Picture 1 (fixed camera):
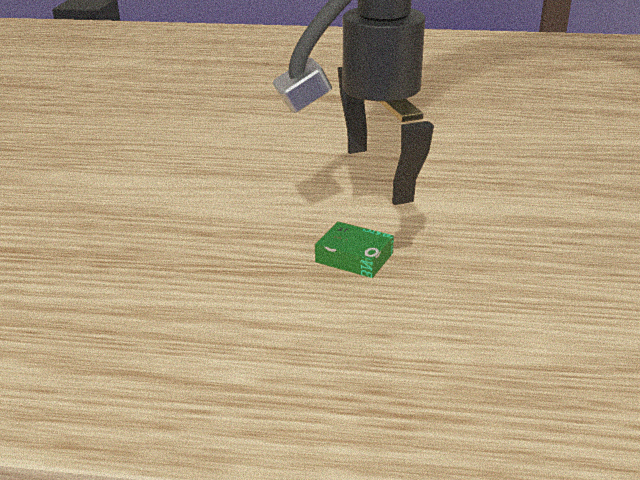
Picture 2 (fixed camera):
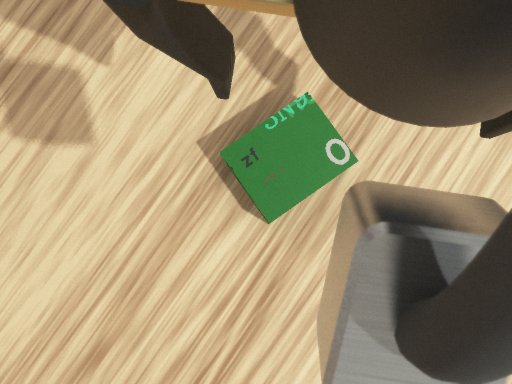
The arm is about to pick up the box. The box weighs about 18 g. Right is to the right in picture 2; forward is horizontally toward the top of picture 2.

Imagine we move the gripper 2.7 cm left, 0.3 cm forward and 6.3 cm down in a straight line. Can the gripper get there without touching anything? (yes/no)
yes
